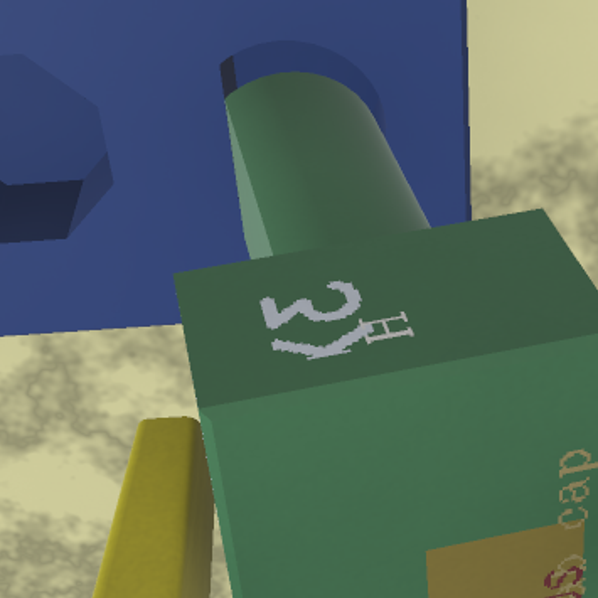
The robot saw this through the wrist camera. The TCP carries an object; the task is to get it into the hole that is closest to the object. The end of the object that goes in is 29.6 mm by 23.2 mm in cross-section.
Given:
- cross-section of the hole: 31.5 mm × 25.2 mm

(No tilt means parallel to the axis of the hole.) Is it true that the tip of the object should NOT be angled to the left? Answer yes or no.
yes
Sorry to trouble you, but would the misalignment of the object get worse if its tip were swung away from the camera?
Yes
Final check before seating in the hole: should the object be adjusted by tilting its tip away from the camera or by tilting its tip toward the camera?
It should be adjusted by tilting its tip 2.9° toward the camera.
